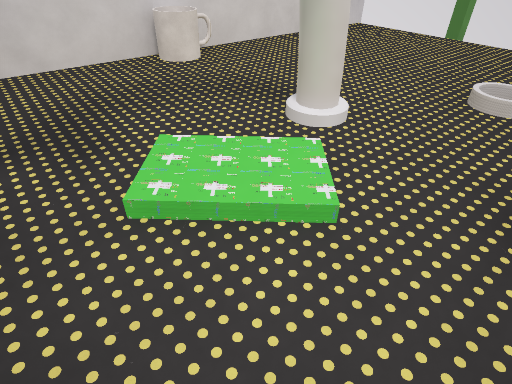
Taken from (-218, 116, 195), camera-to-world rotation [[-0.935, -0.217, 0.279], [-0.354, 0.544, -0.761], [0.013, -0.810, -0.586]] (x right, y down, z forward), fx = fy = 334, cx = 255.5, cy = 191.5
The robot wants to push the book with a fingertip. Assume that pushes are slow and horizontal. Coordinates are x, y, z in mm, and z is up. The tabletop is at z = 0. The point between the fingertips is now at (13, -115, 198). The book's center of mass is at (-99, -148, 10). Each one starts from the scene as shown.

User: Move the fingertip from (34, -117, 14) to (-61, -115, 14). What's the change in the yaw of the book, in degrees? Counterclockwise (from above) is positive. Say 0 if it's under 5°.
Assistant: 14

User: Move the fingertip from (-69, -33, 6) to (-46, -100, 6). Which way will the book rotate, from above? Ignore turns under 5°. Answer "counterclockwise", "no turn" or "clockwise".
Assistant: clockwise

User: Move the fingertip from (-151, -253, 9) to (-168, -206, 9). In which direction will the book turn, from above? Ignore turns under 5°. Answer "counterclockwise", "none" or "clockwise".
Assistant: clockwise

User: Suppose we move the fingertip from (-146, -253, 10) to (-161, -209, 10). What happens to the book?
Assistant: It slides, and turns clockwise by about 15° (seen from above).

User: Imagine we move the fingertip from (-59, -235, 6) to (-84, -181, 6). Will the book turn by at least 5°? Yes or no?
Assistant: No

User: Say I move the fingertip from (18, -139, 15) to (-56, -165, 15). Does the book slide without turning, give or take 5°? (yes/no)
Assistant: no
